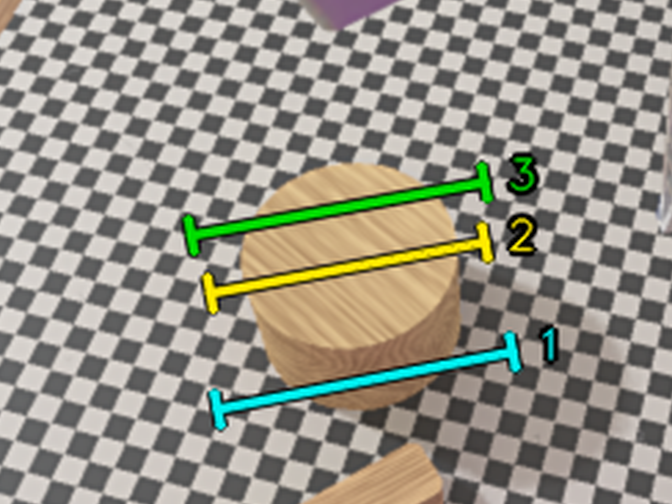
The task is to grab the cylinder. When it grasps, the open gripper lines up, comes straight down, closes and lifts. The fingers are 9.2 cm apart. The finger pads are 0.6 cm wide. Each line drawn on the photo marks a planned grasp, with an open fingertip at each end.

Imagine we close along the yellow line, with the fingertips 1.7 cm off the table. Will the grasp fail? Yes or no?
No
